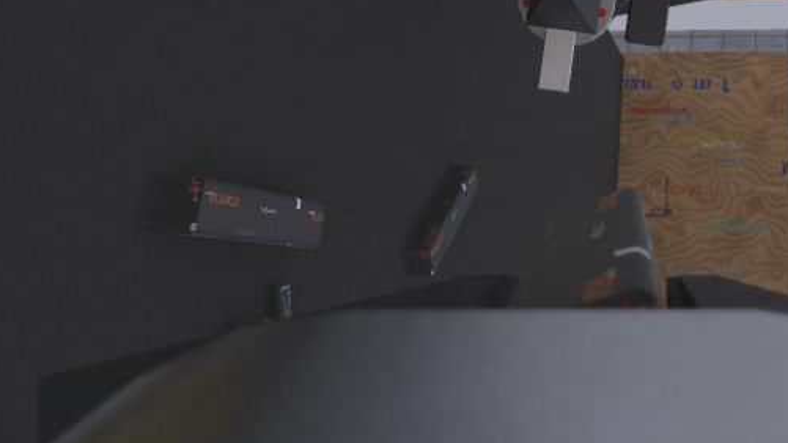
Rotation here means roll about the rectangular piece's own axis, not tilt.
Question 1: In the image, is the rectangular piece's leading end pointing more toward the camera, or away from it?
Away
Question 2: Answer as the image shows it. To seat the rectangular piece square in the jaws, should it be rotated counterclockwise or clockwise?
Clockwise
